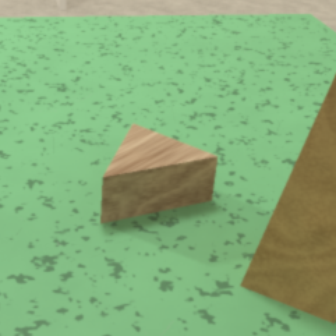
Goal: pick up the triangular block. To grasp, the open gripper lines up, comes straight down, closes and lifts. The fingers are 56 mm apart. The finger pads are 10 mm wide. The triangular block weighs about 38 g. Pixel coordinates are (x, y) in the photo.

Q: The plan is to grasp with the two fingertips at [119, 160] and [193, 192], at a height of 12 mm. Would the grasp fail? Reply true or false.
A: false
